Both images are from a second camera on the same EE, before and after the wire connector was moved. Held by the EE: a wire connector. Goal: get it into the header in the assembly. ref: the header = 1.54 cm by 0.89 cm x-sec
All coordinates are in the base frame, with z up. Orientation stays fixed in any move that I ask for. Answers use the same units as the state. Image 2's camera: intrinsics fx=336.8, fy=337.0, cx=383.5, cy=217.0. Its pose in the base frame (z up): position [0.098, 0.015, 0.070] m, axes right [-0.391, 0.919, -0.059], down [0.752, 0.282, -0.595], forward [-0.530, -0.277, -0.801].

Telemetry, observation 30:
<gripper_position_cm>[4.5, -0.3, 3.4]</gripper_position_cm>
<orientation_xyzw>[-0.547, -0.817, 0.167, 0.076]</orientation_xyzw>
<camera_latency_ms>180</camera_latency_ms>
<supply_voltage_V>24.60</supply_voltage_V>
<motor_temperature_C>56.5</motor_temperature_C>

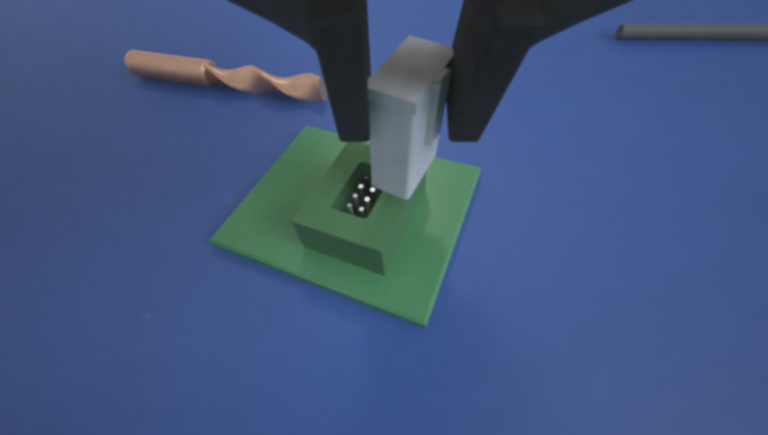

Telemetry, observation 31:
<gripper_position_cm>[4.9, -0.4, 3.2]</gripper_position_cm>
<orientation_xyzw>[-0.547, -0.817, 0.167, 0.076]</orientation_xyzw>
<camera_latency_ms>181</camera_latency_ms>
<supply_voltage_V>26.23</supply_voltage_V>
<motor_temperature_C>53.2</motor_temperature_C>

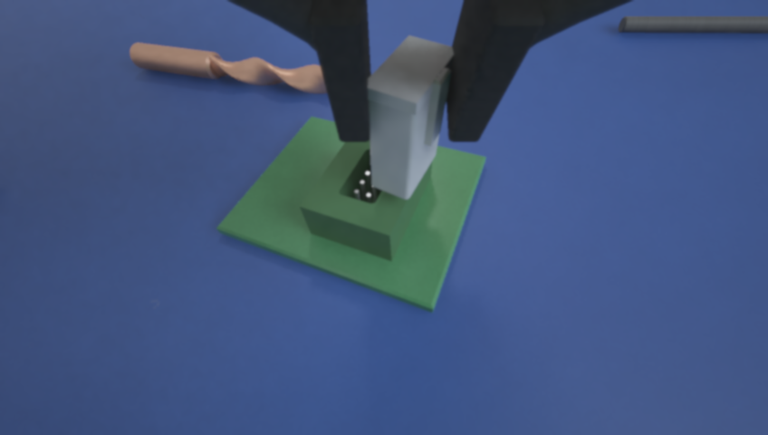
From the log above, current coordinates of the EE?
[4.9, -0.4, 3.2]
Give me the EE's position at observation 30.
[4.5, -0.3, 3.4]
